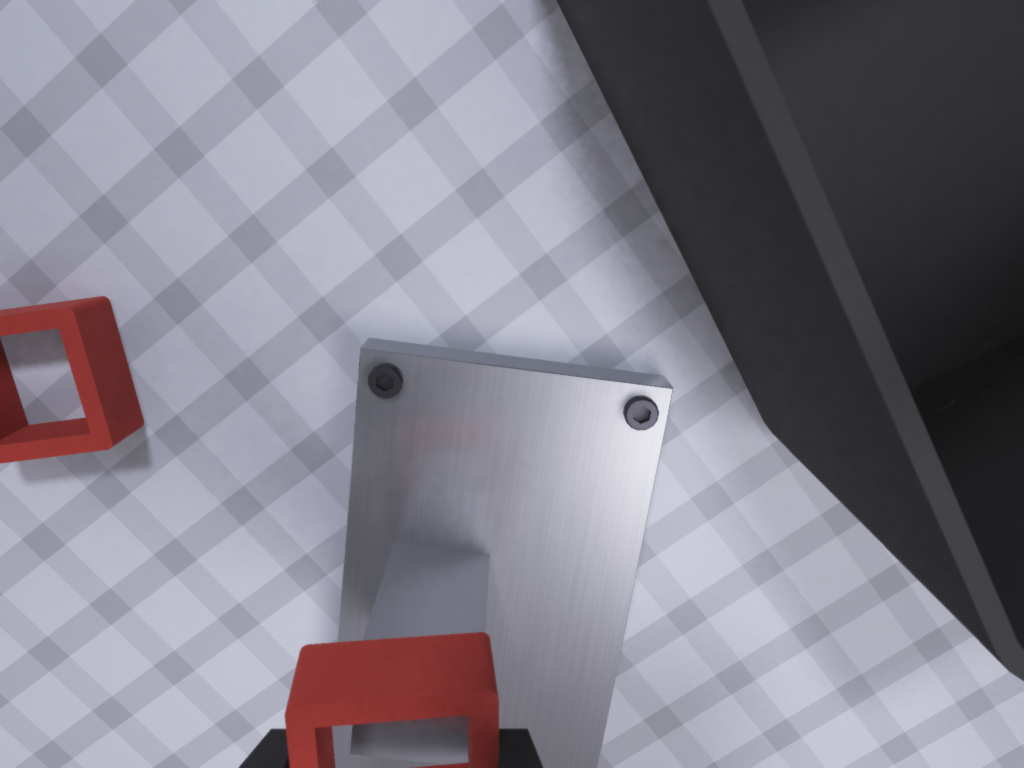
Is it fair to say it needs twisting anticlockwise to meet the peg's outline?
No

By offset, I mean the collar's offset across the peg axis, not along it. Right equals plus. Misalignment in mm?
-2.3 mm

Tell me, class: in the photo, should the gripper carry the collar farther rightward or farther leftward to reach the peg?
It should carry it farther rightward.

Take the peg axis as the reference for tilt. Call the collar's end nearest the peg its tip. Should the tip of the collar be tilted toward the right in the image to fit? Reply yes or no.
yes

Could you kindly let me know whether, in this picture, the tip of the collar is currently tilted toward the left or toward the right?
The tip is tilted toward the left.

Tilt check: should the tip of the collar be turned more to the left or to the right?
right

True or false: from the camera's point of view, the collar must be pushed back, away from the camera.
True
